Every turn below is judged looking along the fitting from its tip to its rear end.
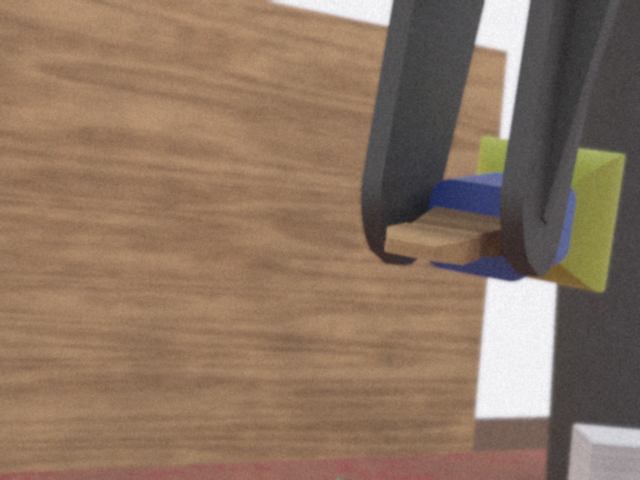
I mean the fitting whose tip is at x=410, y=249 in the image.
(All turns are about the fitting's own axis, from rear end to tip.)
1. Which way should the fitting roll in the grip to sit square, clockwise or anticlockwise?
Anticlockwise

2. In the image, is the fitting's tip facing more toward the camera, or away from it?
Toward
